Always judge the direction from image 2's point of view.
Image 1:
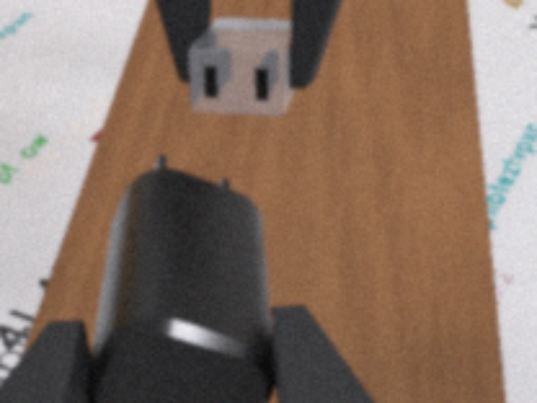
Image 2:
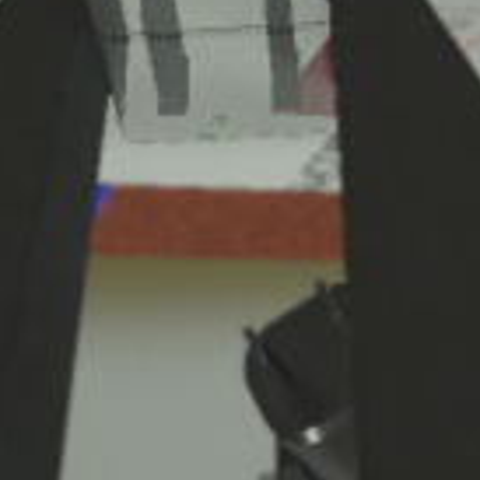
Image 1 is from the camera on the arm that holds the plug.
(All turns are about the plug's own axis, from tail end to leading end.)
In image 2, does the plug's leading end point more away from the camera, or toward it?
toward

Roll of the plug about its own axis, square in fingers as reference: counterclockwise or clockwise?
counterclockwise
